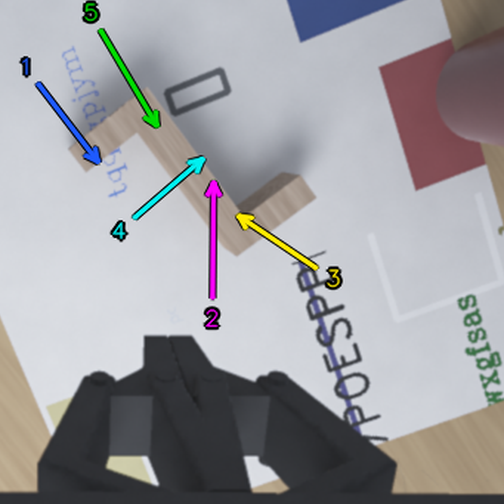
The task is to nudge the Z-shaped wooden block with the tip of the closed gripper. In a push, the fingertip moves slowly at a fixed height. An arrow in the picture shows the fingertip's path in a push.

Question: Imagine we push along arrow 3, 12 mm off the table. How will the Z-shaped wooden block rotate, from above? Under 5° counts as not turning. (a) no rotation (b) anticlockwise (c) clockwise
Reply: a
